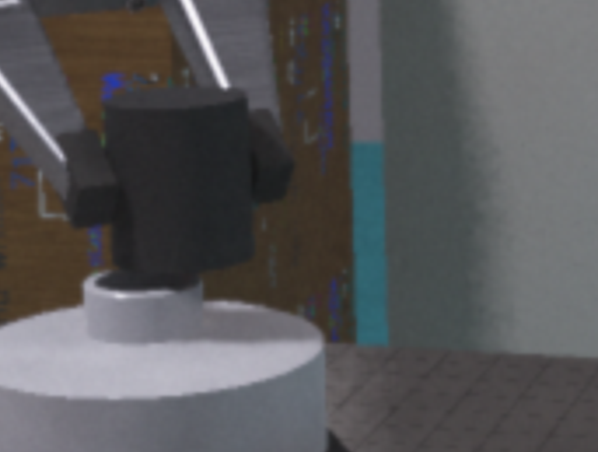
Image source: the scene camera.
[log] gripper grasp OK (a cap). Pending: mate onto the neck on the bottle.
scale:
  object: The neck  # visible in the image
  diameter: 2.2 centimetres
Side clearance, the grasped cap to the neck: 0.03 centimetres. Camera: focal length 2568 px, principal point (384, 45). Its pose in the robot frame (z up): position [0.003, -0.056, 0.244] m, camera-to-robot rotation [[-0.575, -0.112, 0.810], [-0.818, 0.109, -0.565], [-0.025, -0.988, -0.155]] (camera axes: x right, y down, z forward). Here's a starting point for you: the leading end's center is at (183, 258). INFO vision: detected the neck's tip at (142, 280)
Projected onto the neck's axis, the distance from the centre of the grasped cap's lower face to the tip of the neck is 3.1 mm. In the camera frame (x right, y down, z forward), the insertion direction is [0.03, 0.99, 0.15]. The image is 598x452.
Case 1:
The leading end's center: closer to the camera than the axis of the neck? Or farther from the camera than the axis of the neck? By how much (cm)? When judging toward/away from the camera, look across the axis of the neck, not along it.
Unclear from this view: probably between 0.6 cm closer and 0.6 cm farther. I'd look again from closer, or from another side.

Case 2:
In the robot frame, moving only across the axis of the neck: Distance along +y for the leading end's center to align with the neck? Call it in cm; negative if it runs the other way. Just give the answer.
0.8

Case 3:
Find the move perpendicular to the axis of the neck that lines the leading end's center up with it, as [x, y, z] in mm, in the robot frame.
[1.4, 8.1, 0.0]

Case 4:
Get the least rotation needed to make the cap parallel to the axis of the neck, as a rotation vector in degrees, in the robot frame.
[0, -1, 0]

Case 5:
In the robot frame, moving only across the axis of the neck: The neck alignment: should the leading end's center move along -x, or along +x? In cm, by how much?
+x, 0.1 cm

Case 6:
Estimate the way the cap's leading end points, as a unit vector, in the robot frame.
[-0.02, -0.01, -1.00]
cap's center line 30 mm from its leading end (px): (174, 99)
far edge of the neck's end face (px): (142, 266)
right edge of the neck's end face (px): (199, 277)
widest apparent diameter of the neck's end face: 114 px
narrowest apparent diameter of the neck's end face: 27 px
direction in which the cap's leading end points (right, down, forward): [0.04, 0.99, 0.14]
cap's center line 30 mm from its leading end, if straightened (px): (177, 99)
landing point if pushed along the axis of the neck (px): (184, 274)
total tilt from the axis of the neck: 1.4°
